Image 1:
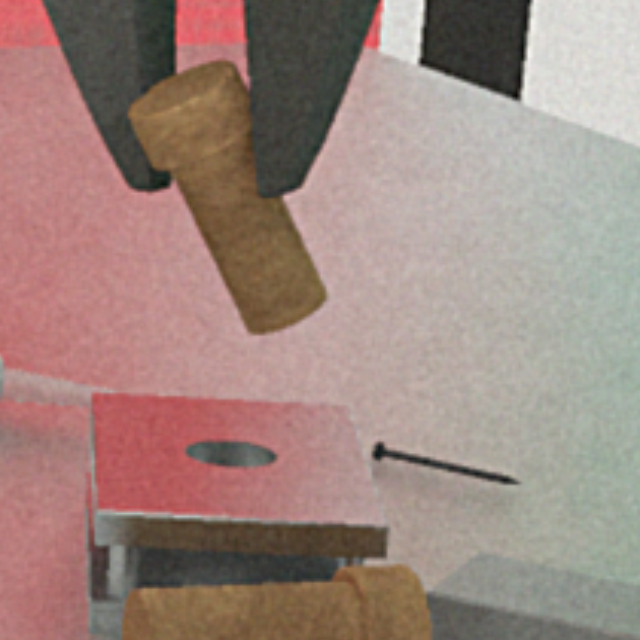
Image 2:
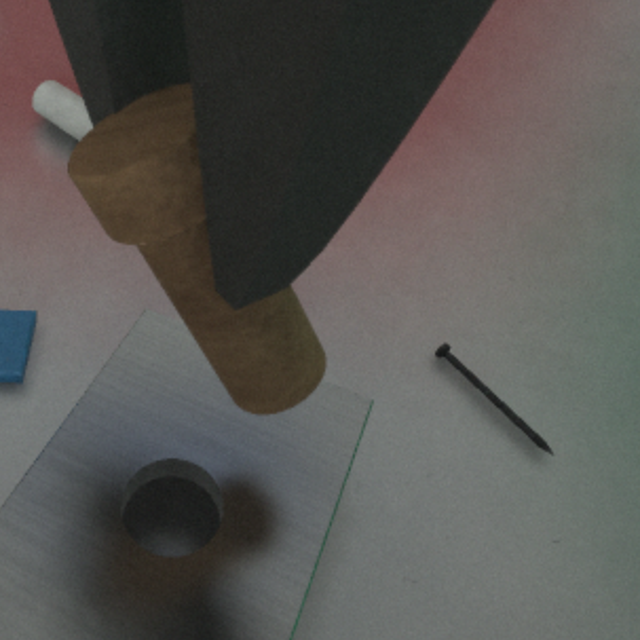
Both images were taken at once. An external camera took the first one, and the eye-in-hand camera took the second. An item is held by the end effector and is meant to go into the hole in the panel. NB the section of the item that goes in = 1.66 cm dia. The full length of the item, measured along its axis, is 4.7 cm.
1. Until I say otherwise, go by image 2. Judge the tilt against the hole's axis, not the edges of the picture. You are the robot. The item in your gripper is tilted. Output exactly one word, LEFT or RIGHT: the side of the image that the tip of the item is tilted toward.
RIGHT
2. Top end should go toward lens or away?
toward
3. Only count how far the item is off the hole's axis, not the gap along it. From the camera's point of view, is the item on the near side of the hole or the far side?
The far side.
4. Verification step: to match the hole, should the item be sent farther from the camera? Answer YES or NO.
NO
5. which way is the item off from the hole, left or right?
right
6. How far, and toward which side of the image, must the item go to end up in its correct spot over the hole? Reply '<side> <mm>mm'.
left 14mm
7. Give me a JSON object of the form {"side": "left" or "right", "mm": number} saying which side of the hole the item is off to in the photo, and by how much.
{"side": "right", "mm": 14}
